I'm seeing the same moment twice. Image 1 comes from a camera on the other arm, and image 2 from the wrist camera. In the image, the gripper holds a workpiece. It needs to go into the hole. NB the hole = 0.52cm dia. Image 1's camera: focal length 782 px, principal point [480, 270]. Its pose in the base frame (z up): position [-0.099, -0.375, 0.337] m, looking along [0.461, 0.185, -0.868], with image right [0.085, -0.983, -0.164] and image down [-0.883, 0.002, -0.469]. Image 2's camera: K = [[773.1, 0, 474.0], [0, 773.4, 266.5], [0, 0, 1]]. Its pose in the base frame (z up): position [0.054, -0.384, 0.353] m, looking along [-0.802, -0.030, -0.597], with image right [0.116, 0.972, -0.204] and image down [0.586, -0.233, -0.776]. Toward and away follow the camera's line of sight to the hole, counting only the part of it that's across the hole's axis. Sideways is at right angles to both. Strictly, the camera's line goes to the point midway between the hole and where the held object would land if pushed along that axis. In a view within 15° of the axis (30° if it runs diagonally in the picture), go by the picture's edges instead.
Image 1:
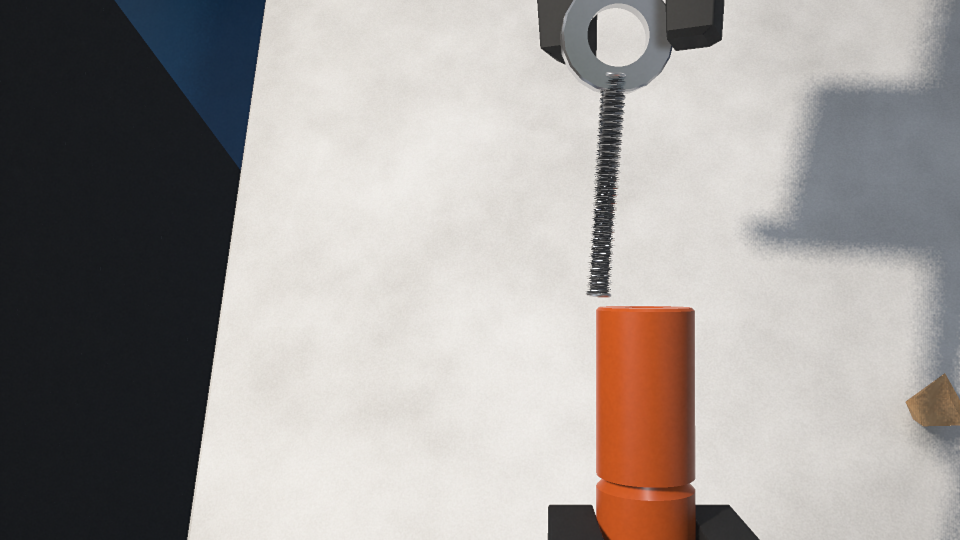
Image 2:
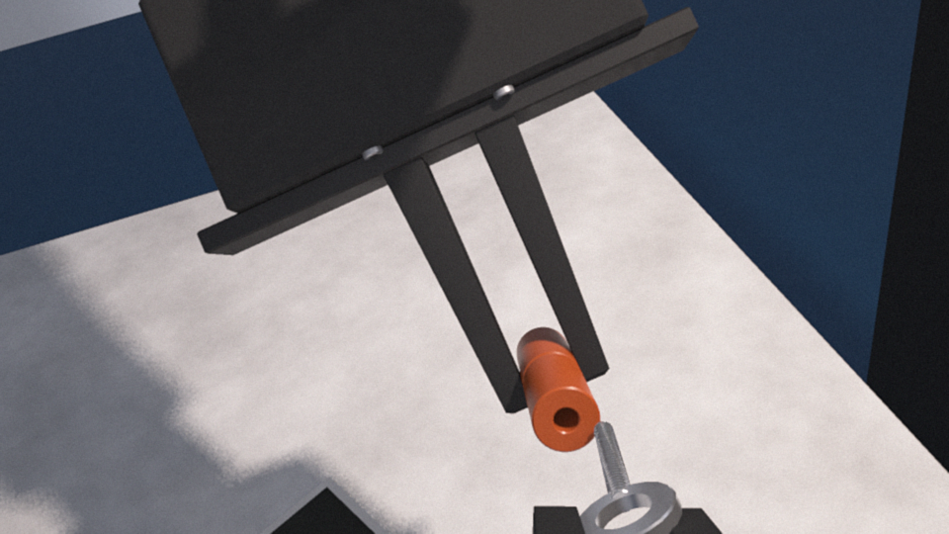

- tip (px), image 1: [598, 296]
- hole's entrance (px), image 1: [644, 307]
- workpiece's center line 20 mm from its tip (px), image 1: [607, 162]
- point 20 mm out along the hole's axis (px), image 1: [644, 168]
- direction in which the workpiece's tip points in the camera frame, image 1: [-0.06, 1.00, 0.05]
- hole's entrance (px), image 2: [566, 420]
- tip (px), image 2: [603, 429]
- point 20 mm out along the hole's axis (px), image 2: [580, 461]
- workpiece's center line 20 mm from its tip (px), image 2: [614, 469]
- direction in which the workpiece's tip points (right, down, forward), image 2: [0.07, -0.14, 0.99]
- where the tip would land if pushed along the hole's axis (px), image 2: [602, 427]
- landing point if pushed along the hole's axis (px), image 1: [598, 306]
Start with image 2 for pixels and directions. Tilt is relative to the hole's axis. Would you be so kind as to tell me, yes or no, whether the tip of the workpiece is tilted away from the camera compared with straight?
Yes
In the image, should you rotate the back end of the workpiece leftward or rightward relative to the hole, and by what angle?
Rightward, 4°
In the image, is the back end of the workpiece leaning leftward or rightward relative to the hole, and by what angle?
Leftward, 4°
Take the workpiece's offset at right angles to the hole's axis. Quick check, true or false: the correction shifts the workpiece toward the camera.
True
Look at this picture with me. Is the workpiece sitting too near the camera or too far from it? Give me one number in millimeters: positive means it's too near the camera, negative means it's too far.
-4.2 mm
